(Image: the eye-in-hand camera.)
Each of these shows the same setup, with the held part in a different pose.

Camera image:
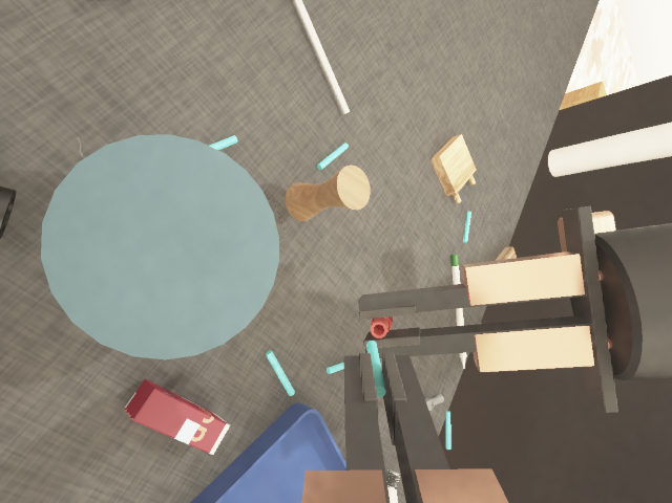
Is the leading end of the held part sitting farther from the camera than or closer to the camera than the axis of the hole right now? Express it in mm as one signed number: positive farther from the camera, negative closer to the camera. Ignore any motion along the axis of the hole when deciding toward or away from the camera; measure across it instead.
+2.3

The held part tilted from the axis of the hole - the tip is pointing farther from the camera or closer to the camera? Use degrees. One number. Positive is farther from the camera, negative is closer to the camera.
-7

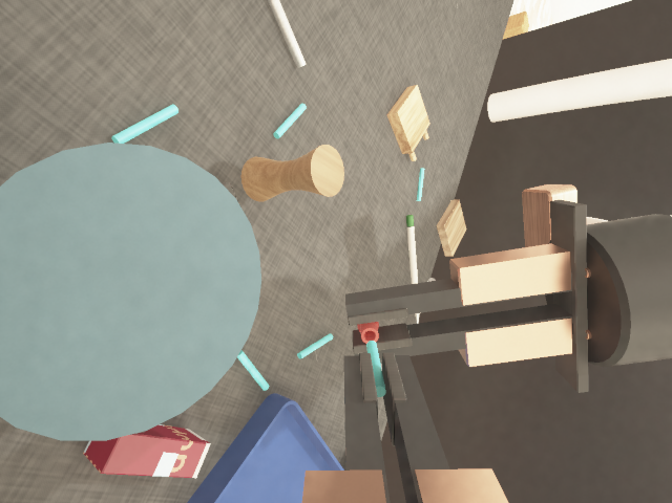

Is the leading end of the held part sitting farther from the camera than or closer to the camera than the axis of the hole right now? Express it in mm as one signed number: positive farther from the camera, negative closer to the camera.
0.0

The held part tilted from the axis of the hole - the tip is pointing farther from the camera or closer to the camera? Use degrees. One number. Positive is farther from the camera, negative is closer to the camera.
0

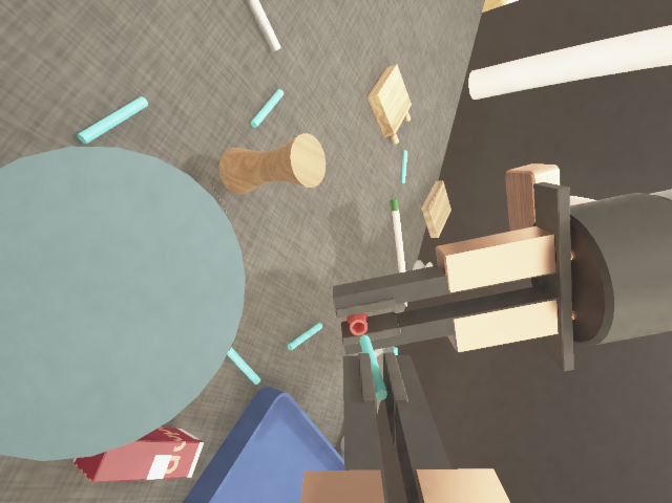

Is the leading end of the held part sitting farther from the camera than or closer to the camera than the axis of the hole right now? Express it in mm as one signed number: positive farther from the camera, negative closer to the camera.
+1.5

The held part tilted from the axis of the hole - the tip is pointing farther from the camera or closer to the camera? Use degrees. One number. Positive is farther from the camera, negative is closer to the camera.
-5

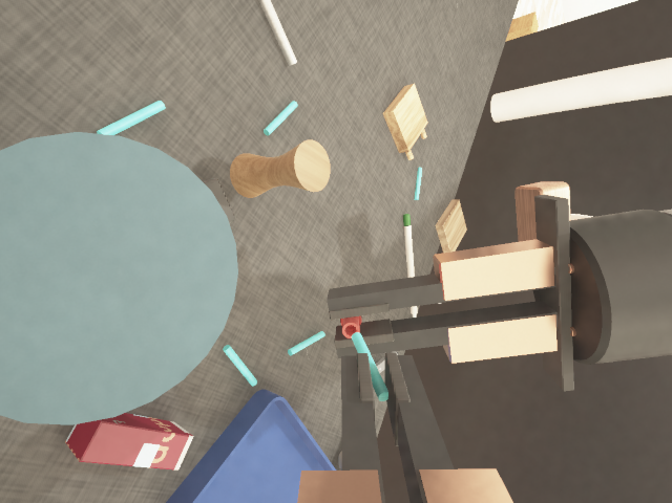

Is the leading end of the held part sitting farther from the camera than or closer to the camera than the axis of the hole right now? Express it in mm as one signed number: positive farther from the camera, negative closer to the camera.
-2.2

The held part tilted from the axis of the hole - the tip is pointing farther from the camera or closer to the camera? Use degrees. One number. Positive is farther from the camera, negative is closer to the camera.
-14
